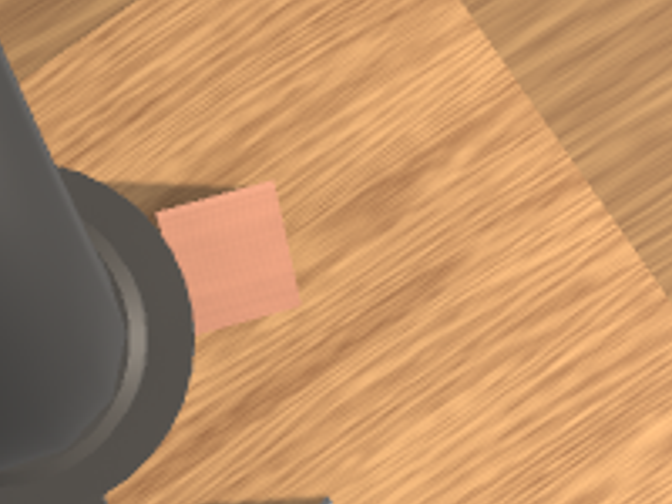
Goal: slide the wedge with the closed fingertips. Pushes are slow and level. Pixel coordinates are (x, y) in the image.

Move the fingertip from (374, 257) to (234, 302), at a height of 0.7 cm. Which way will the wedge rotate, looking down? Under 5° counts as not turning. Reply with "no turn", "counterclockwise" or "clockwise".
clockwise
